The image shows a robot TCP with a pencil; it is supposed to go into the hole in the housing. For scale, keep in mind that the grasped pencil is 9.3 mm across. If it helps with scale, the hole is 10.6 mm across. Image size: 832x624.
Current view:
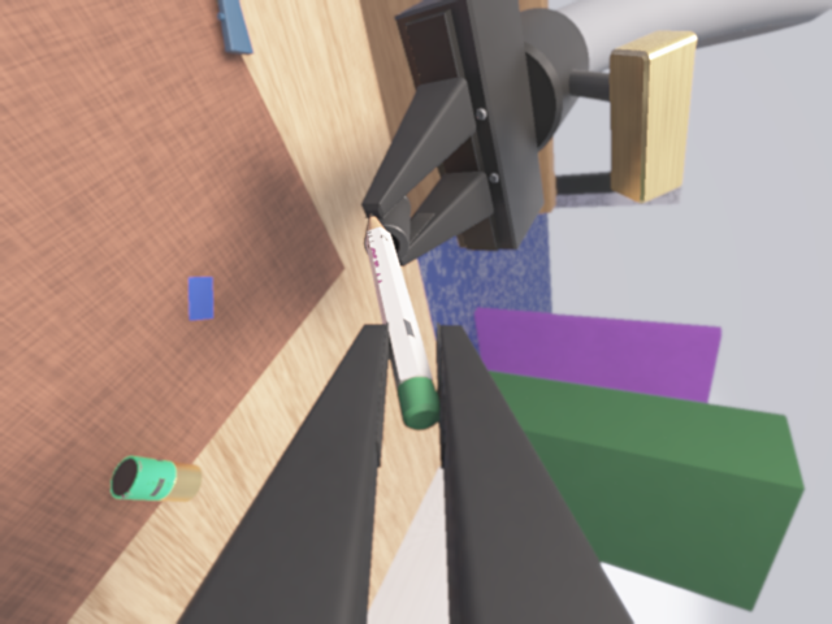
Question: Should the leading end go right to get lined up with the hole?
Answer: Yes
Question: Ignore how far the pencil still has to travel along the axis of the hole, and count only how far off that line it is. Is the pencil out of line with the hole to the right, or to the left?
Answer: left
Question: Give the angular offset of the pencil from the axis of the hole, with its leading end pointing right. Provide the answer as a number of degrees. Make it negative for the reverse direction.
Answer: -11.3
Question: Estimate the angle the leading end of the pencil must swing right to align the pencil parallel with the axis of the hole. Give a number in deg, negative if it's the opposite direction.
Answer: 11.3
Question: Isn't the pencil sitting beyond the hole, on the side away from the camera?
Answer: No
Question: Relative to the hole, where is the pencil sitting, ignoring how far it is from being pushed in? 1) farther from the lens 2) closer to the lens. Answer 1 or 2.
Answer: 2
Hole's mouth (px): (386, 245)
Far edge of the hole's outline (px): (384, 256)
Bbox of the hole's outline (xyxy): [373, 234, 399, 256]
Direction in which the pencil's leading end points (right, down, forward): [-0.19, -0.63, 0.75]
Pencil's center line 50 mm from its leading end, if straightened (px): (357, 292)
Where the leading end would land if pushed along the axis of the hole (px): (371, 214)
